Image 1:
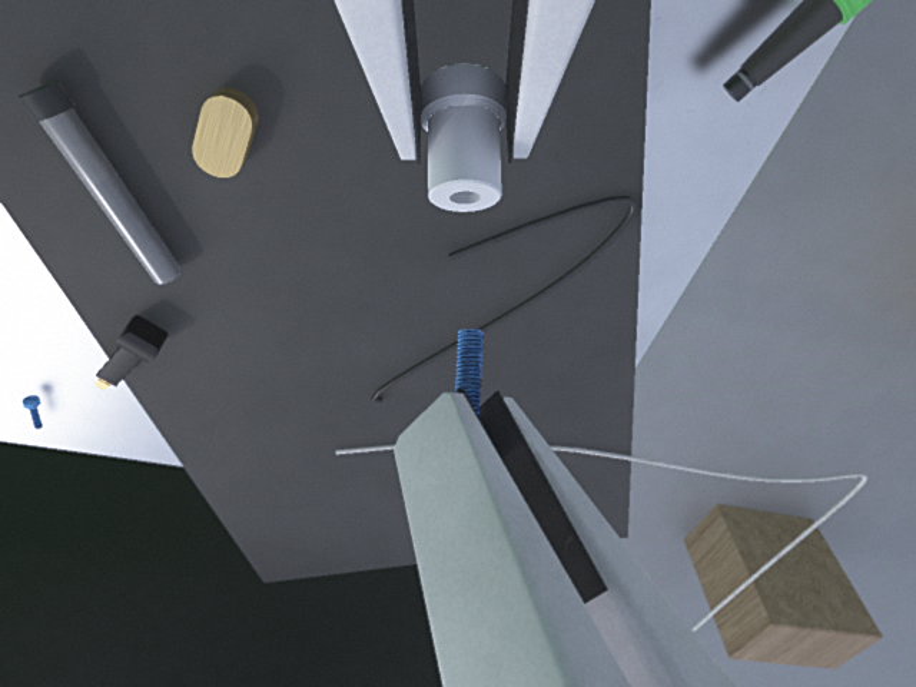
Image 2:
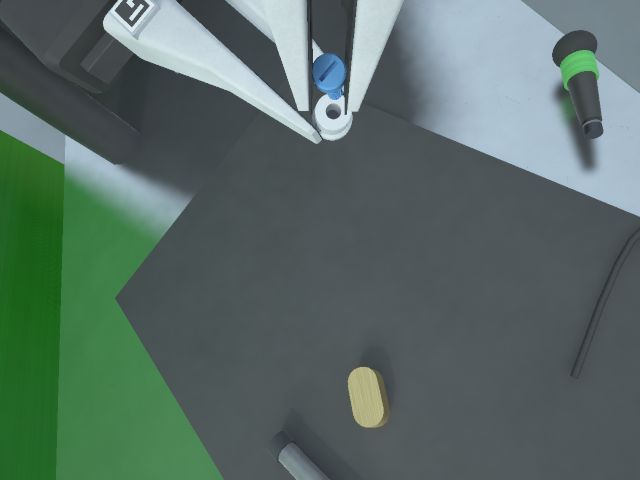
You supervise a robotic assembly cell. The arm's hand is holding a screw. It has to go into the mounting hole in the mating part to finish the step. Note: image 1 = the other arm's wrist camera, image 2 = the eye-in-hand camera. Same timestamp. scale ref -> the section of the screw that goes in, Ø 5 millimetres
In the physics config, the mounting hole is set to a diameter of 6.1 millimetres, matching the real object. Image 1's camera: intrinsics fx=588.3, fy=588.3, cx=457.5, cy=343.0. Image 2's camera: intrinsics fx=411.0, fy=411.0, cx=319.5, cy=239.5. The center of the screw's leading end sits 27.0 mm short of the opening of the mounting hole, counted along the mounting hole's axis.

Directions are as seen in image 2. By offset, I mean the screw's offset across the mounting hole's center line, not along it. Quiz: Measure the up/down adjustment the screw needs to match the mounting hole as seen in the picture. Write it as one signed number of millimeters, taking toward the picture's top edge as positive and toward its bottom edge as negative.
-1.2 mm
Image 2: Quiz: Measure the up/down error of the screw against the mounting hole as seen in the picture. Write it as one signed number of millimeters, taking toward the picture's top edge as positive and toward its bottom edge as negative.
+1.2 mm
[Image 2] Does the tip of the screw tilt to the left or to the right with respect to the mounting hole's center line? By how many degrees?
6 deg right
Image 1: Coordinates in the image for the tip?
[471, 332]
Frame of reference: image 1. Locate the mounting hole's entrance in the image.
[465, 197]
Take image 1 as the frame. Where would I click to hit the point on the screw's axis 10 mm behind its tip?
[468, 385]
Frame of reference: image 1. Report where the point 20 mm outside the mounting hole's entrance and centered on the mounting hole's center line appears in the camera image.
[466, 297]
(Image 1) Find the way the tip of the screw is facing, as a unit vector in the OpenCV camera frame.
[0.05, -0.97, 0.25]
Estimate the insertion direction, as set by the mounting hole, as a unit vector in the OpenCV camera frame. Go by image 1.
[-0.01, -0.98, 0.17]
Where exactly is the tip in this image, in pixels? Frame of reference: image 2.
[334, 92]
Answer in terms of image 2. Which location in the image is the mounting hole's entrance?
[333, 111]
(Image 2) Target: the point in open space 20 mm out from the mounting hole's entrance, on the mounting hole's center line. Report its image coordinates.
[335, 100]
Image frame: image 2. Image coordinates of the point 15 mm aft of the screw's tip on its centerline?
[331, 80]
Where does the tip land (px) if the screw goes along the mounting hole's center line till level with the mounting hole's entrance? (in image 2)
[332, 108]
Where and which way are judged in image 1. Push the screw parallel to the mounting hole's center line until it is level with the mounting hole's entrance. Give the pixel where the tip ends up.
[468, 195]
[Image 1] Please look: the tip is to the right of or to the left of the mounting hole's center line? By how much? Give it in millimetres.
0.7 mm right
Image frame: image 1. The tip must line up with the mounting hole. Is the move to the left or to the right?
Left
